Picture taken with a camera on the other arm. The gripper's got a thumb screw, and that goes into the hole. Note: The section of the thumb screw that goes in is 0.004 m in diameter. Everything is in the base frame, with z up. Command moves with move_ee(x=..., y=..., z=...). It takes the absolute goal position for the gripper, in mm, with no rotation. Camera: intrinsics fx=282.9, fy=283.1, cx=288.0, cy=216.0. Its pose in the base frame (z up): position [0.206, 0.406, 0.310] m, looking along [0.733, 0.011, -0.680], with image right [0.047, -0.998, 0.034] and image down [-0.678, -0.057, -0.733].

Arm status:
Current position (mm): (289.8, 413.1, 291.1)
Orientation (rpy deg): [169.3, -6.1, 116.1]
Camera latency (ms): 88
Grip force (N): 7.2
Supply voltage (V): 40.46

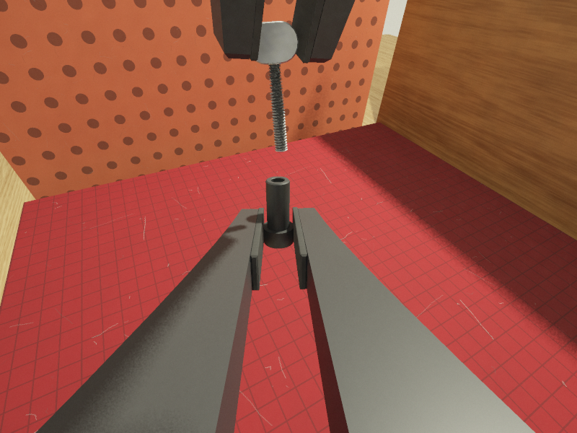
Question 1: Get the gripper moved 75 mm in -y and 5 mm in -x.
move_ee(x=284.8, y=338.1, z=291.1)
